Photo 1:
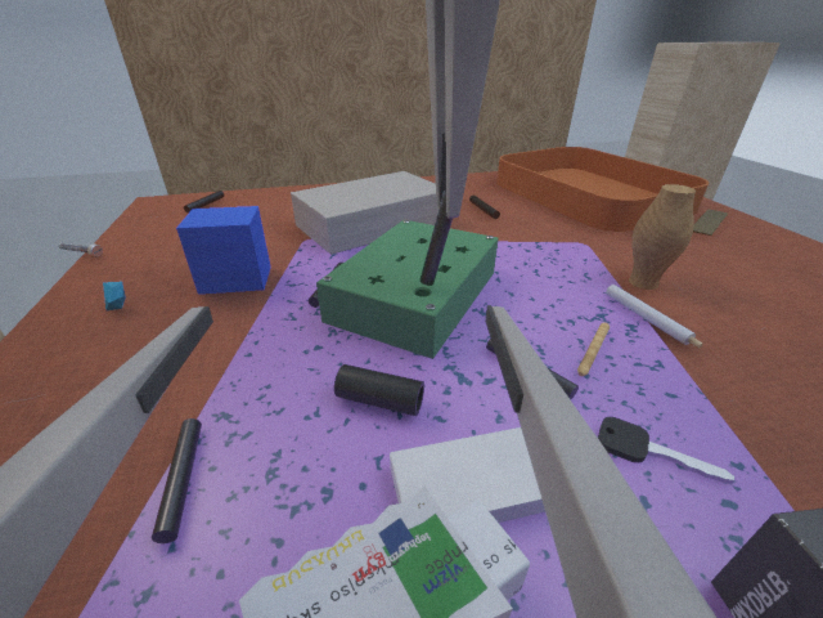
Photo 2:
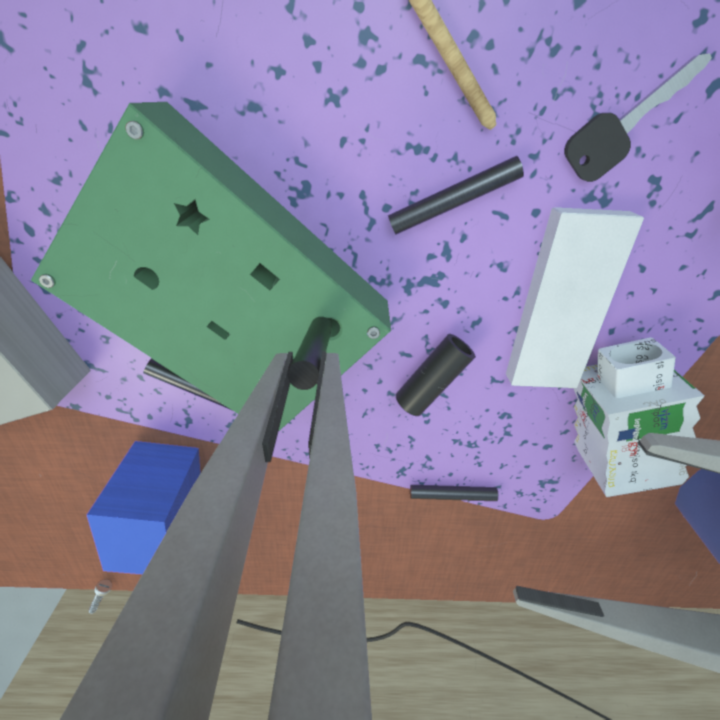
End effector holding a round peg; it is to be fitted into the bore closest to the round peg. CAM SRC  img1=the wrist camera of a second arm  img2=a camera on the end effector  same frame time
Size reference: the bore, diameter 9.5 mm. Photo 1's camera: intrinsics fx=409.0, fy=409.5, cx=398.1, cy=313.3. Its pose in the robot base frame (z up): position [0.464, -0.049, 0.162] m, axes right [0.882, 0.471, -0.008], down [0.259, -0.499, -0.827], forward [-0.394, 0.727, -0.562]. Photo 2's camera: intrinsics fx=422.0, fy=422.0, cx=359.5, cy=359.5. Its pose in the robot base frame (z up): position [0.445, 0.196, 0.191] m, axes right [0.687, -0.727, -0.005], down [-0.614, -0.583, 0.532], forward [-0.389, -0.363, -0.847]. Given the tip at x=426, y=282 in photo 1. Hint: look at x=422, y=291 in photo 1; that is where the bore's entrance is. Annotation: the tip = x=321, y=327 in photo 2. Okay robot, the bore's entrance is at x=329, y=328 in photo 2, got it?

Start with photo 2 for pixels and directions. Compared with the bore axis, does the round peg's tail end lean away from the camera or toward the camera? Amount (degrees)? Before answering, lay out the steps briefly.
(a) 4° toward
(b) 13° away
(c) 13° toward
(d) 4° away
Tip at x=321, y=327
50 mm back along its center line: x=306, y=368
If it were straight, that would be at x=308, y=401
The difference has a component of 29.9 px toward the camera
At about 2.64 px/mm, that's 29.9 / 2.64 = 11.3 mm
Its tail end leans asin(11.3 / 50) = 13° that way, so its tip points away from the camera
Answer: c
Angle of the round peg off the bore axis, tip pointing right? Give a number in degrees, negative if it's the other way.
2
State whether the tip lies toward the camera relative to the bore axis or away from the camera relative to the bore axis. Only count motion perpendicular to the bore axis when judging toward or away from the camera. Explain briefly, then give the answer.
Photo 2: tip at x=321, y=327, bore at x=329, y=328
Photo 1: tip at x=426, y=282, bore at x=422, y=291
Let g be the gap along the axis, d the offset away from photo 2's camera, and s the offset to the right in photo 2
s ≈ -3.4 mm
In photo 2 it looks -0.3 mm out along the axis: 0.47 g + 0.88 d + 0.02 s = -0.3
In photo 1 it looks 6.0 mm out along the axis: 0.86 g - 0.08 d - 0.51 s = 6.0
Solving: g = 4.7 mm, d = -2.8 mm
Answer: toward
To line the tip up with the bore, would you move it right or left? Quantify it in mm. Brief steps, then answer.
Tip at x=321, y=327, bore at x=329, y=328
Gap along the axis ≈ 4.8 mm
Pushed straight in, it lands at x=322, y=321
Its miss has a component of 7.9 px left
Scale that way ≈ 2.37 px/mm
Offset = 7.9 / 2.37 = 3.3 mm
Answer: right, 3.3 mm
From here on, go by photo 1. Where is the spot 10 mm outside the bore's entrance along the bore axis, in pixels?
x=423, y=277
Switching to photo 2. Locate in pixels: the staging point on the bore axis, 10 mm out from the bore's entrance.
x=327, y=340
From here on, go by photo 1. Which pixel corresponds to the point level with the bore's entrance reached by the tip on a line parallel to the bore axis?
x=426, y=288
